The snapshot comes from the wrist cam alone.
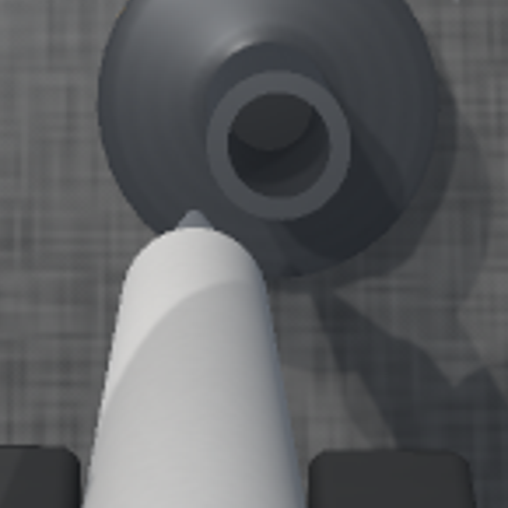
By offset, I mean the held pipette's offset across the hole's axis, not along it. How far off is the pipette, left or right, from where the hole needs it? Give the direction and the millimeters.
8.8 mm left
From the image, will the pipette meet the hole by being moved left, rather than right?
No
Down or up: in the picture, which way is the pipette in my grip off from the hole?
down
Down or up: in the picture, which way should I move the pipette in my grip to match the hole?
up
